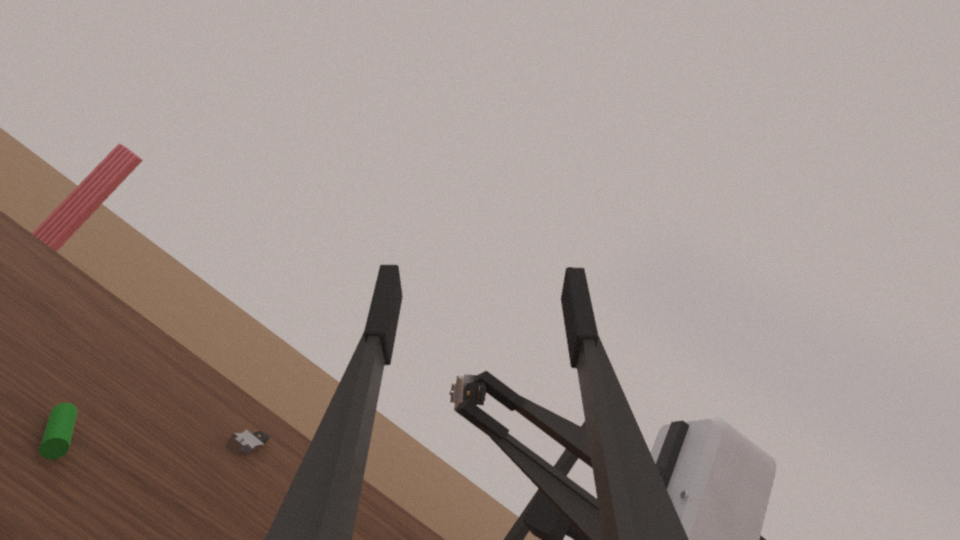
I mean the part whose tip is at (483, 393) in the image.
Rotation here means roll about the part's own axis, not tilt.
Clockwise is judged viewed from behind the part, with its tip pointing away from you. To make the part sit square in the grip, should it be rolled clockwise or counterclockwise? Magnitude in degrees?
Counterclockwise, 31°

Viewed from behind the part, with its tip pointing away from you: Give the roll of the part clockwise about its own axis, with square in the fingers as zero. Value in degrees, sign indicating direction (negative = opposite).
31

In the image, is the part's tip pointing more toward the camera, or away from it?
Toward

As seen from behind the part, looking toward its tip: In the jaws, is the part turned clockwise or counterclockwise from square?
Clockwise

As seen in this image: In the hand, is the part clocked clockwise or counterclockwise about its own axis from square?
Counterclockwise
